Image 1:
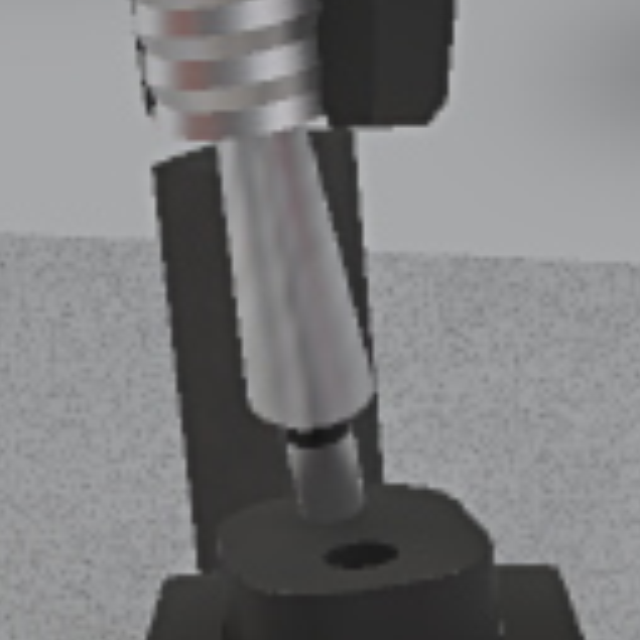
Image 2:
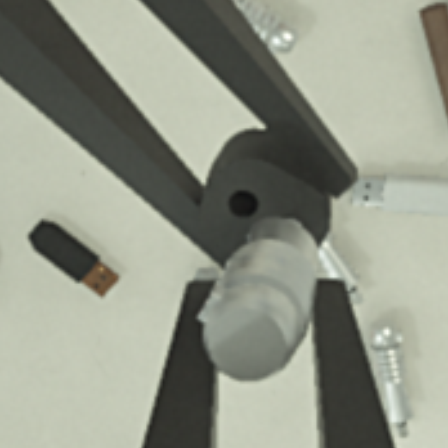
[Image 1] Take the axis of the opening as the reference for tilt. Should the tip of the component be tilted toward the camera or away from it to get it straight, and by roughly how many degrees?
Toward the camera, 9°

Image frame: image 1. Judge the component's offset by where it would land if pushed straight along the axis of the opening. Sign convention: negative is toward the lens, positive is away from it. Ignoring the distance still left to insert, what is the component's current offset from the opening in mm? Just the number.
9.3

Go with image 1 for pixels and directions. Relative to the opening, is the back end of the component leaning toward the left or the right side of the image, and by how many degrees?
Toward the left side, 5 degrees

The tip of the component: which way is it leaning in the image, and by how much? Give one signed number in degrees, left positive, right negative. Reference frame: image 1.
-5°

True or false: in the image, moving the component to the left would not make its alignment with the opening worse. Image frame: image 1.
False

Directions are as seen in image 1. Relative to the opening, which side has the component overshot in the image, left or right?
Left

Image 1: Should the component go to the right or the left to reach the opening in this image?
The right
